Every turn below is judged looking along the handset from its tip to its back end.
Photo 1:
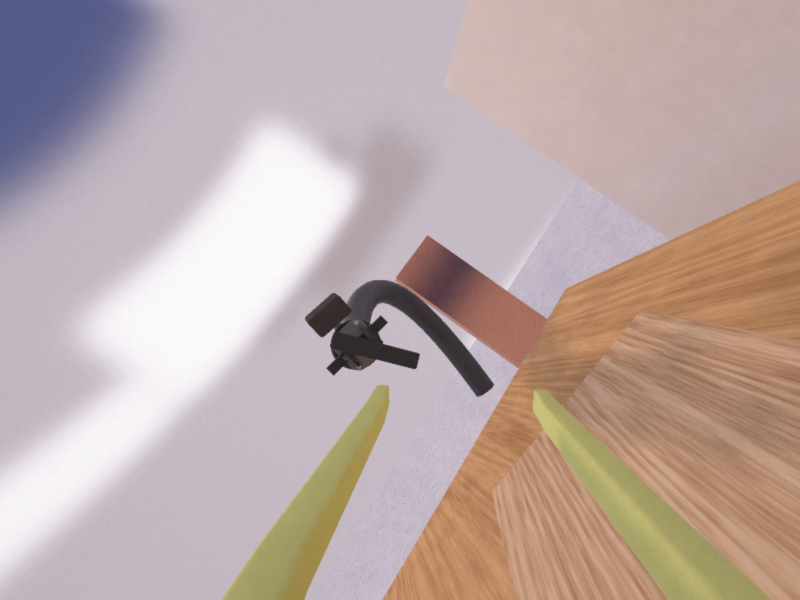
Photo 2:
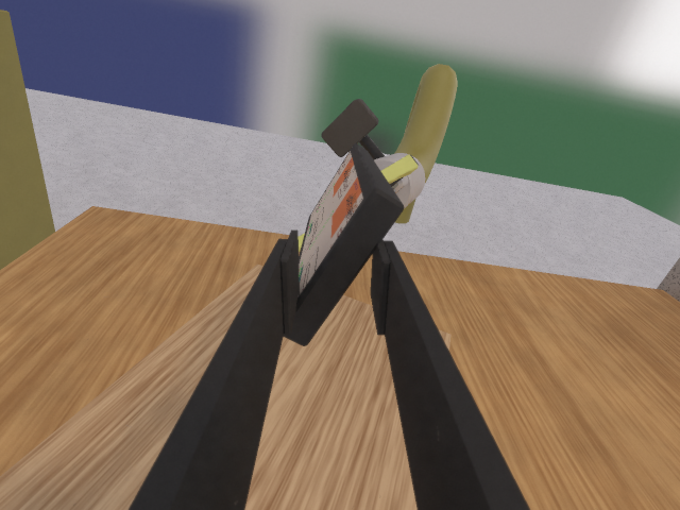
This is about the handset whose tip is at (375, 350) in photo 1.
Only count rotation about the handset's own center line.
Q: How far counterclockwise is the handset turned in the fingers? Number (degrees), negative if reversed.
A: 30.9
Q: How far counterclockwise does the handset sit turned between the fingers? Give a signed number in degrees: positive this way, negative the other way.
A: 30.9
